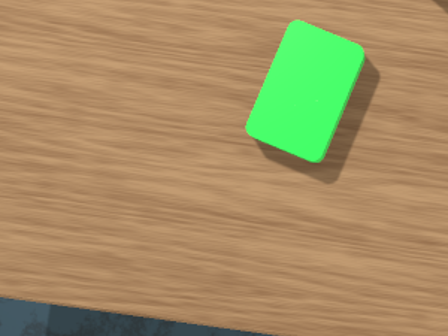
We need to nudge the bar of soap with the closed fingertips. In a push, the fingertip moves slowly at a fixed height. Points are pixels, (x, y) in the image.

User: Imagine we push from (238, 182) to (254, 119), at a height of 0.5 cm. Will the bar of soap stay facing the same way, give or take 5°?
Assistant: No
